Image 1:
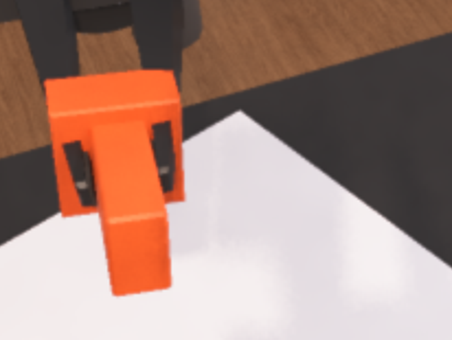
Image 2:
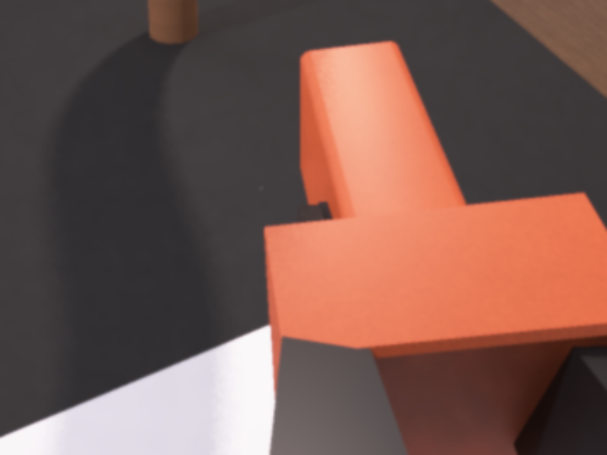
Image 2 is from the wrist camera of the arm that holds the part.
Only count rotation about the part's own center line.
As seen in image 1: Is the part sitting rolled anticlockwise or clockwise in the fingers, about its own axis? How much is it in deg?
clockwise, 6 deg
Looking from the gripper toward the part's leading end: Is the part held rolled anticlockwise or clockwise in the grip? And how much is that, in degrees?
anticlockwise, 6 deg
